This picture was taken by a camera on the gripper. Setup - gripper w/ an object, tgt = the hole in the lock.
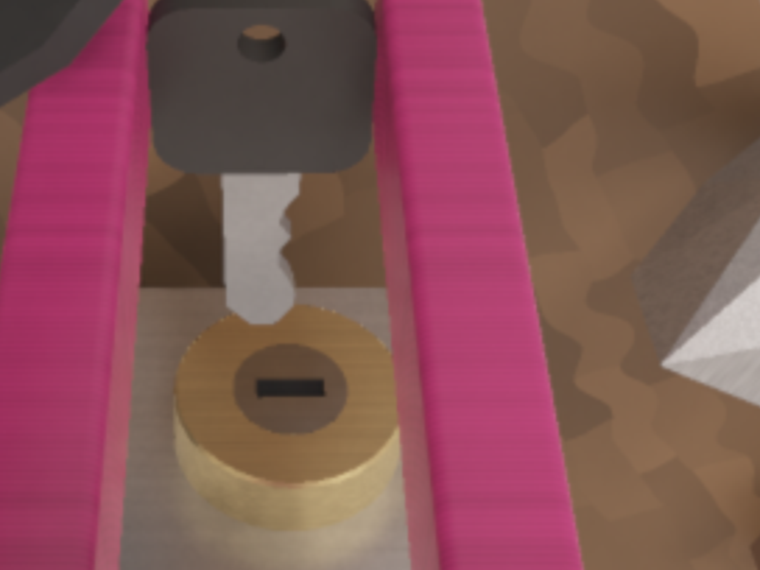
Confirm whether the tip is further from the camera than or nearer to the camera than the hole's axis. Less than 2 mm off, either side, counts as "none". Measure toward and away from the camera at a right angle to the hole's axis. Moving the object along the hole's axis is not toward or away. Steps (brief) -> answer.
Tip at (262, 316), hole at (290, 388)
Gap along the axis ≈ 21.6 mm
Pushed straight in, it lands at (256, 450)
Its miss has a component of 64.0 px nearer to the camera
Scale that way ≈ 7.29 px/mm
Offset = 64.0 / 7.29 = 8.8 mm
=> nearer
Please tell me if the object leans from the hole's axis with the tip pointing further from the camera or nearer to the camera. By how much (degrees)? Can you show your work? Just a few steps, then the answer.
Tip at (262, 316)
30 mm back along its center line: (261, 94)
If it were straight, that would be at (273, 83)
The difference has a component of 10.8 px nearer to the camera
At about 7.44 px/mm, that's 10.8 / 7.44 = 1.5 mm
Its rear end leans asin(1.5 / 30) = 3° that way, so its tip points further from the camera
=> further, 3°
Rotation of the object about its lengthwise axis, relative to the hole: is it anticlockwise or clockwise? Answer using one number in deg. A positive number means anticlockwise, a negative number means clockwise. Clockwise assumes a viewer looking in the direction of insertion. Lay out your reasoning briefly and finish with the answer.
Across its tip, its midline runs from (251, 316) to (273, 316)
Matched to the hole, that would run from (251, 317) to (273, 316)
So it's rolled about 2° clockwise
=> -2
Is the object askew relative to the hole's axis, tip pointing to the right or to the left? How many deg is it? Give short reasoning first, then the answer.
Tip at (262, 316)
30 mm back along its center line: (261, 94)
If it were straight, that would be at (273, 83)
The difference has a component of 11.0 px to the left
At about 11.65 px/mm, that's 11.0 / 11.65 = 0.9 mm
Its rear end leans asin(0.9 / 30) = 2° that way, so its tip points to the right
=> right, 2°
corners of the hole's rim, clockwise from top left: (255, 379), (323, 378), (325, 397), (256, 397)
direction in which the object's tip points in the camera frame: [0.01, 0.73, 0.68]
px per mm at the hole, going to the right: 8.9
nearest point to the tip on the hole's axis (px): (299, 255)
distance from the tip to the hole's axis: 9.4 mm
